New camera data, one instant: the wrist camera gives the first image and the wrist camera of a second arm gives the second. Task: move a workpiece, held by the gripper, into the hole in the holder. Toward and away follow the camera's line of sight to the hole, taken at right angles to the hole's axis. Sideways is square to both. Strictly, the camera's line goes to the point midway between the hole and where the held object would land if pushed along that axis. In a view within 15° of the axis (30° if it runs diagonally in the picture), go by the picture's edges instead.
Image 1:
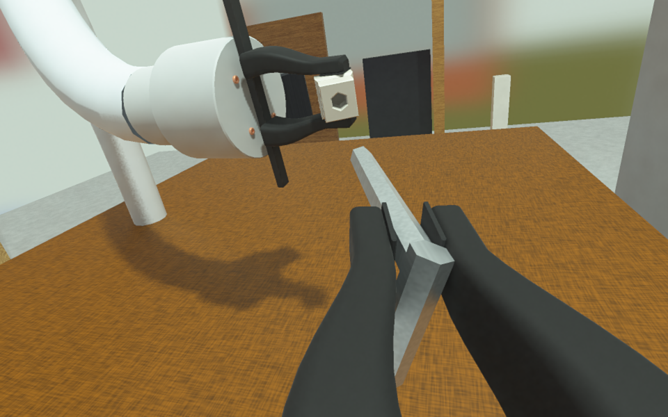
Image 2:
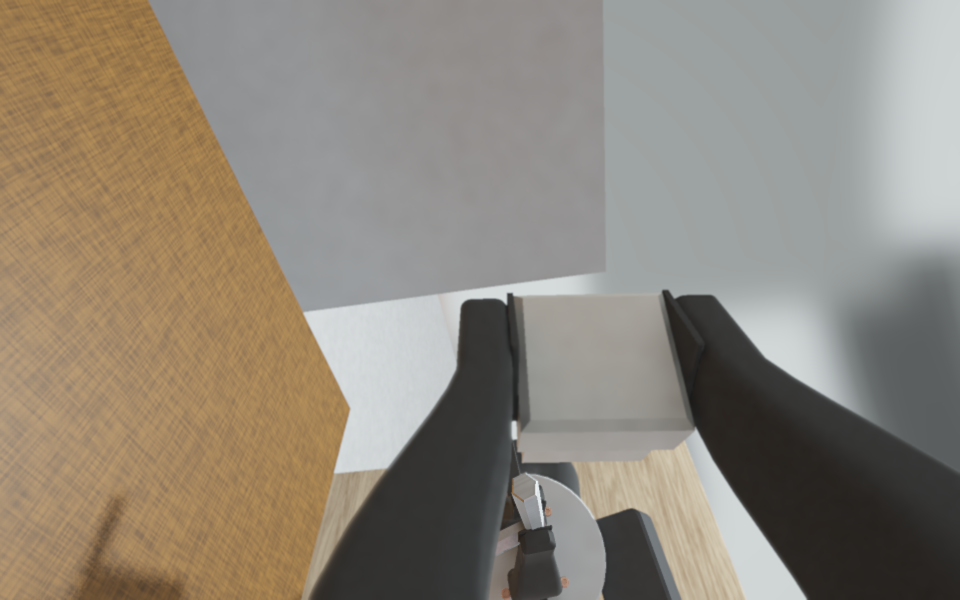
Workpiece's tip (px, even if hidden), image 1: (360, 156)
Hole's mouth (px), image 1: (339, 101)
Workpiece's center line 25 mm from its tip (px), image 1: (371, 176)
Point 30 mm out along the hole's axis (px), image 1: (346, 116)
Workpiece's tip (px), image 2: (524, 486)
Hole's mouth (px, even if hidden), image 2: (575, 409)
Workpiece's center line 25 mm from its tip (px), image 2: (528, 501)
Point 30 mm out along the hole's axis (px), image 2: (556, 452)
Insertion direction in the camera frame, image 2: [-0.02, -0.53, -0.85]
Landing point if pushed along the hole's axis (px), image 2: (545, 410)
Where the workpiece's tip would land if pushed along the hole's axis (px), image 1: (340, 111)

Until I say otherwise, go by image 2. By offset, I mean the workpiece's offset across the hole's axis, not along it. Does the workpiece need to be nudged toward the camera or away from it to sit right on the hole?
Away from it

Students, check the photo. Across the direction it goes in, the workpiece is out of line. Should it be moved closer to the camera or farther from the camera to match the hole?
Farther

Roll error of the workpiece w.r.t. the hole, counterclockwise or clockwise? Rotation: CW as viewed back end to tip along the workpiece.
Clockwise

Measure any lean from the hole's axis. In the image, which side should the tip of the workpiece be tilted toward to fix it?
Right

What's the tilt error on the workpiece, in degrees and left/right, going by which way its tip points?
6° left

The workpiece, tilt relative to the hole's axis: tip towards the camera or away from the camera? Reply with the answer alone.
Towards

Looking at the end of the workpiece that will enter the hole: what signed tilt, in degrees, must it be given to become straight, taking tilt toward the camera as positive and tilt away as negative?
-3°

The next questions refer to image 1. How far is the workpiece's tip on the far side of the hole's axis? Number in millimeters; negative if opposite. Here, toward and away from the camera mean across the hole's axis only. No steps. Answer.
5.3
